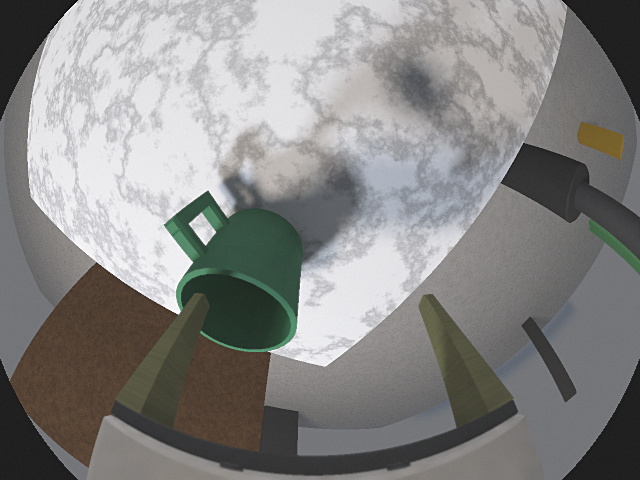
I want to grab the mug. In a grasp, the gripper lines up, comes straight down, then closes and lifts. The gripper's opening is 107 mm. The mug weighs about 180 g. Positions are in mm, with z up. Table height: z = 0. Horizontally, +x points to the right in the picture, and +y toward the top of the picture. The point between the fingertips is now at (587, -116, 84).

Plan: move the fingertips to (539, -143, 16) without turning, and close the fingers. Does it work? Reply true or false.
true

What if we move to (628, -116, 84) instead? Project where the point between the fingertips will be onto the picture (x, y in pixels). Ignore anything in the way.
(399, 300)
